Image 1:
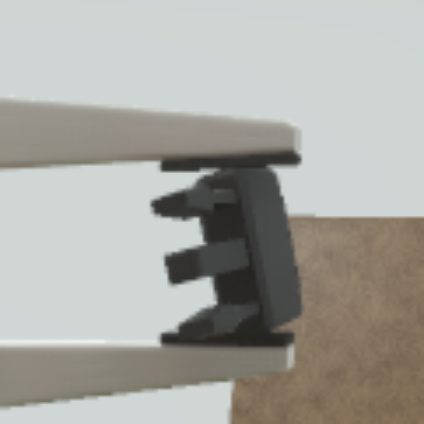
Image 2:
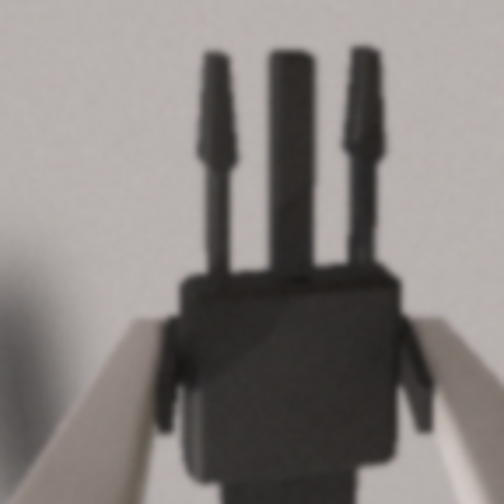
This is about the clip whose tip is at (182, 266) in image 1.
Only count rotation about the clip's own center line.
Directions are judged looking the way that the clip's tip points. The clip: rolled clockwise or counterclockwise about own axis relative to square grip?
clockwise
